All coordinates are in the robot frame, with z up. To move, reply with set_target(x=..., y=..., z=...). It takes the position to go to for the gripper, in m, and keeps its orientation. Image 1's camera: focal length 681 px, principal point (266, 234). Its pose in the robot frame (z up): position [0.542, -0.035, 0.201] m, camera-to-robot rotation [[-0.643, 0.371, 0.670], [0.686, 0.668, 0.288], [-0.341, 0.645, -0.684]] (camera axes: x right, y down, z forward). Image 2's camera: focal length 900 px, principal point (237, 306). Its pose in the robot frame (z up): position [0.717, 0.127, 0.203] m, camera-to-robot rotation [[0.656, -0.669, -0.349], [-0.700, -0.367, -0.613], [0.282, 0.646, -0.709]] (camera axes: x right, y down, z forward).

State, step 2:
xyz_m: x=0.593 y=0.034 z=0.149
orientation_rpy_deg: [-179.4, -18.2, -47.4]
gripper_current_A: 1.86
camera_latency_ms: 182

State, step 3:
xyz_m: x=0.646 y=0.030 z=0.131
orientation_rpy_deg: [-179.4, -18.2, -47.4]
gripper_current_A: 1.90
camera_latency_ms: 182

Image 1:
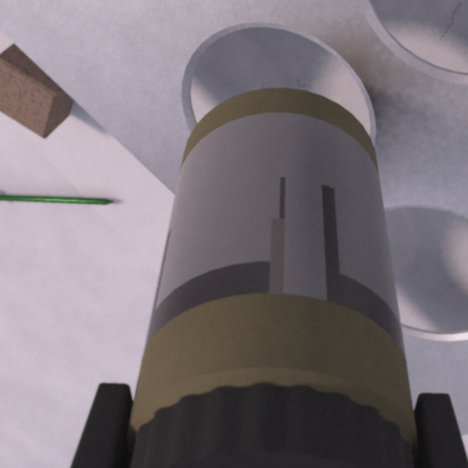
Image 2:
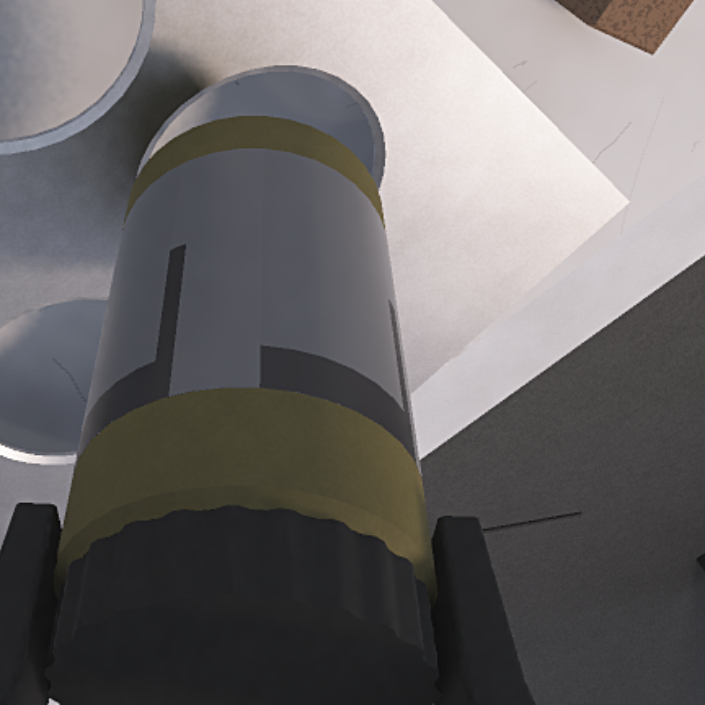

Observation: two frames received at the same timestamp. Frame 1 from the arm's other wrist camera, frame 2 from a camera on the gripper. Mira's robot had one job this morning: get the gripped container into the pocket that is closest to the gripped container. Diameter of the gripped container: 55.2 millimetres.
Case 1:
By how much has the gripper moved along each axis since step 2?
x=0.053 y=-0.004 z=-0.018
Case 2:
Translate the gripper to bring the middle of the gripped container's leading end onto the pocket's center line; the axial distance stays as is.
set_target(x=0.648, y=0.022, z=0.131)
